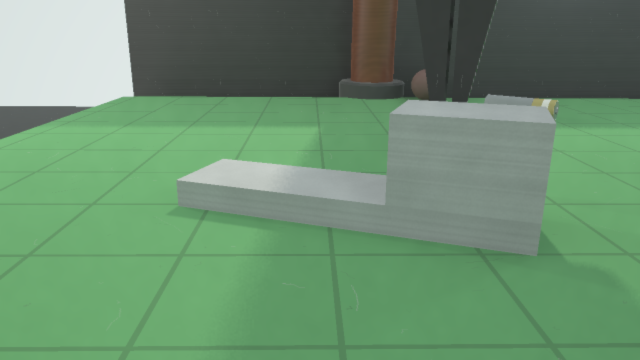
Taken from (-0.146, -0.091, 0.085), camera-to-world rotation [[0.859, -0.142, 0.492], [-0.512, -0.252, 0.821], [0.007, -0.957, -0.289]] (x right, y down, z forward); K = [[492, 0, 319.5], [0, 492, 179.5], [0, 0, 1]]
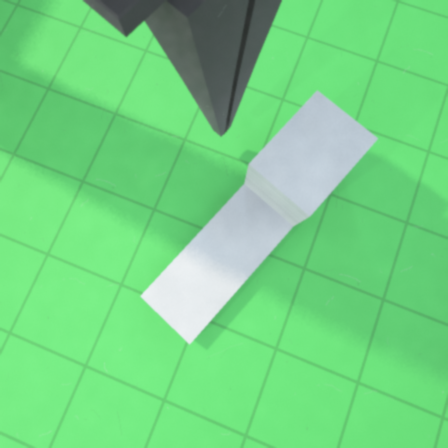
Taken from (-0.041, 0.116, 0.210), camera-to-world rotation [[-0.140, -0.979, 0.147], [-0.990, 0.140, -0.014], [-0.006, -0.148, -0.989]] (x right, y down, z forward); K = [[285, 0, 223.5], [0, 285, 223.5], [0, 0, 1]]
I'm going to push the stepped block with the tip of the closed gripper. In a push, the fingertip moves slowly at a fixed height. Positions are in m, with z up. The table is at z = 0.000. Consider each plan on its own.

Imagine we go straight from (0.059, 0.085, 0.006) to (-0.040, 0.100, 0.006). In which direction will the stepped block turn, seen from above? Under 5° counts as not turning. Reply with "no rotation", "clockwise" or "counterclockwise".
counterclockwise

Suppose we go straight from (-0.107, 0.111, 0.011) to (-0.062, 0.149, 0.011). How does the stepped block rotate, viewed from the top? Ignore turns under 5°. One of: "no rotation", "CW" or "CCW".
CW

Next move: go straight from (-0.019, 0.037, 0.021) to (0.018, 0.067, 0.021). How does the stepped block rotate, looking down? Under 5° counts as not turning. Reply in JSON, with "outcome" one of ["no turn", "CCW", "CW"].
{"outcome": "CCW"}

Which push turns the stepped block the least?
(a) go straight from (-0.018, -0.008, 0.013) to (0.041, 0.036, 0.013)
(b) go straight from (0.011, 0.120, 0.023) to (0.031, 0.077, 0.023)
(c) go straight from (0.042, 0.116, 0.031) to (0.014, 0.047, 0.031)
(b)

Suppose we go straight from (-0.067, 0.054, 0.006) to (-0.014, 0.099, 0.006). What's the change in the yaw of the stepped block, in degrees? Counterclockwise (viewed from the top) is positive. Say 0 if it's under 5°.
-22

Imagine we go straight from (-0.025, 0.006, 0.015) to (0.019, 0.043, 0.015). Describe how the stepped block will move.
It slides, and turns counterclockwise by about 15° (seen from above).
